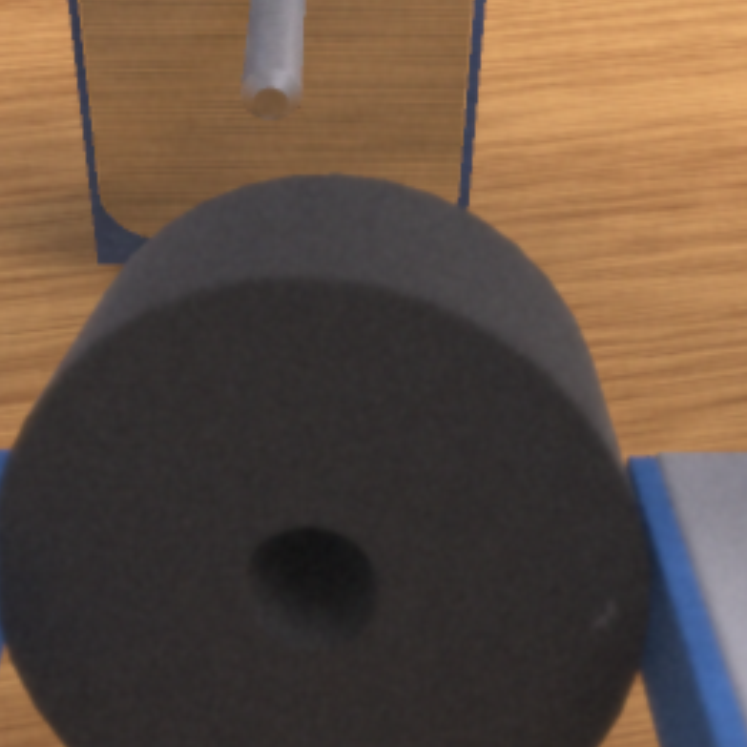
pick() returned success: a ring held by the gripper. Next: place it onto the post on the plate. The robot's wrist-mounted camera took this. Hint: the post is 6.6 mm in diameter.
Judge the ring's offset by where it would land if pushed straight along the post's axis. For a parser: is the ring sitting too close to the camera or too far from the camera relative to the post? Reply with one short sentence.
It is too close to the camera.

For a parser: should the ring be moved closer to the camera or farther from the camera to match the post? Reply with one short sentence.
It should be moved farther from the camera.

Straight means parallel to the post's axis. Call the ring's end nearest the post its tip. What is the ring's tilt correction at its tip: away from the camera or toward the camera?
The tip needs 18° toward the camera.

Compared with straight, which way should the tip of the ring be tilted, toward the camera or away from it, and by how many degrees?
Toward the camera, 18°

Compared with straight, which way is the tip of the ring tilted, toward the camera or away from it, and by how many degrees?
Away from the camera, 18°

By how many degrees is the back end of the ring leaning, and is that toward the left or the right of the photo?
5°, toward the left.

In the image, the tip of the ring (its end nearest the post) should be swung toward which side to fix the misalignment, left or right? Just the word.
left

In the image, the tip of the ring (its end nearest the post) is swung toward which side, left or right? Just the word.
right

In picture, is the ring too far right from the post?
Yes
